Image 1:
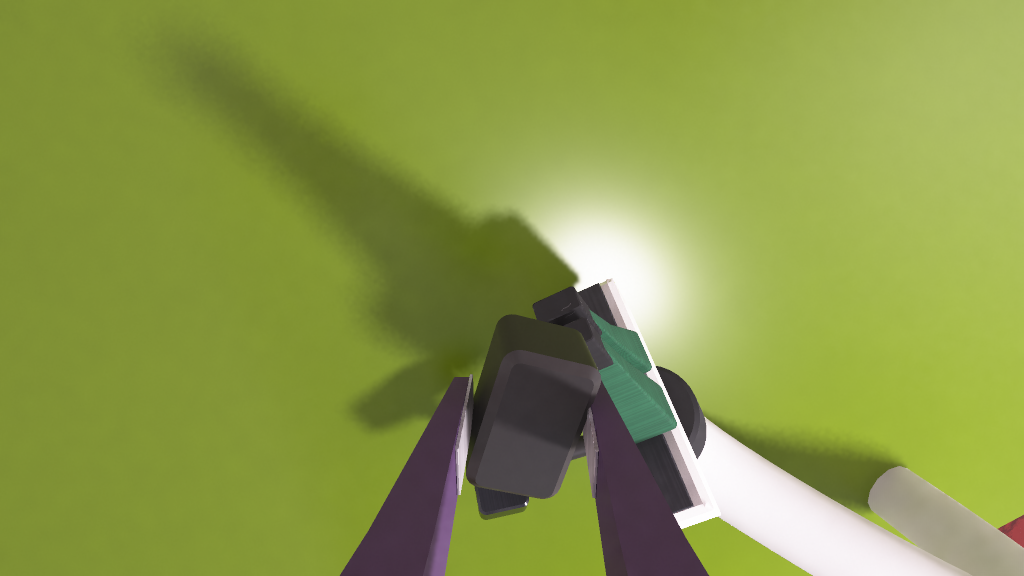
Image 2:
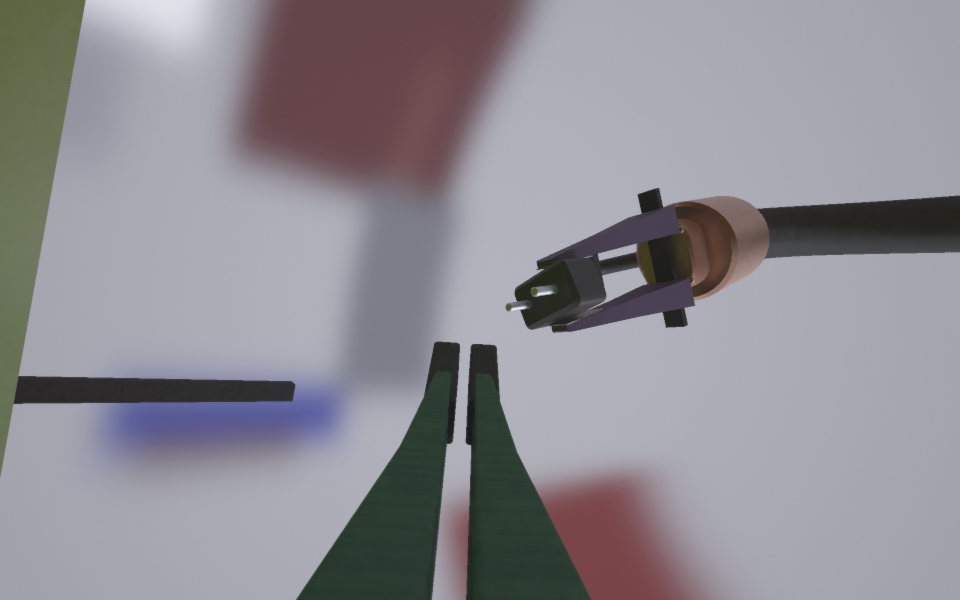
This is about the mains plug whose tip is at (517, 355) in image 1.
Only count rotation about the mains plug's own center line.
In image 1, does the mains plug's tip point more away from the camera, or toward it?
Away
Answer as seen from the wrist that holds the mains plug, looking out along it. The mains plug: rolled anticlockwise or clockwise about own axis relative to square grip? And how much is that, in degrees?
Clockwise, 17°
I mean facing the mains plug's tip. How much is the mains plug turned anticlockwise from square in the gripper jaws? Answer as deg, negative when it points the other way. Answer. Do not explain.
17
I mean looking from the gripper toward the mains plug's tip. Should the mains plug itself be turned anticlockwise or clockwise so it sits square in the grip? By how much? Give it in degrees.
Anticlockwise, 17°
